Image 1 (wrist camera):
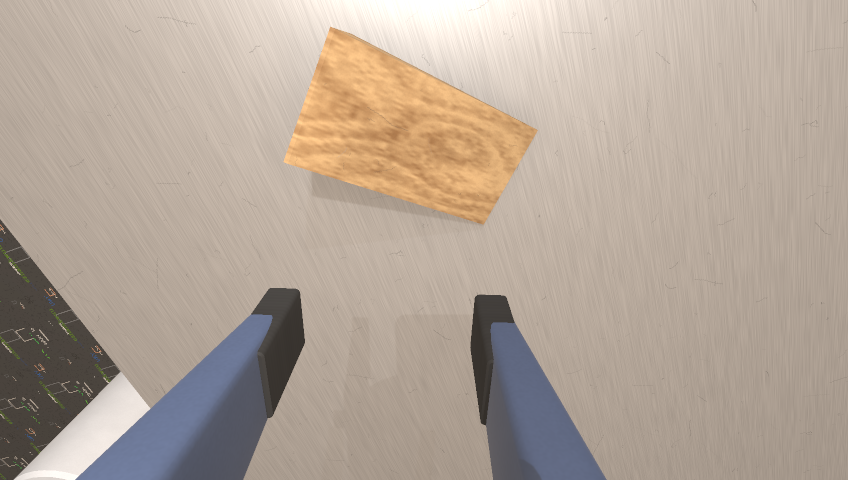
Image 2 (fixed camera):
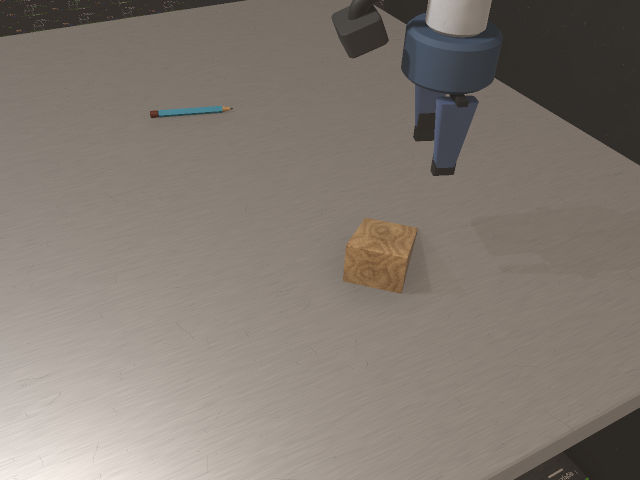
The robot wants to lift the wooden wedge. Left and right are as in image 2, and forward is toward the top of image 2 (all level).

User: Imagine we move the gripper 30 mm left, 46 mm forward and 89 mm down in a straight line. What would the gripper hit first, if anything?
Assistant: Nothing
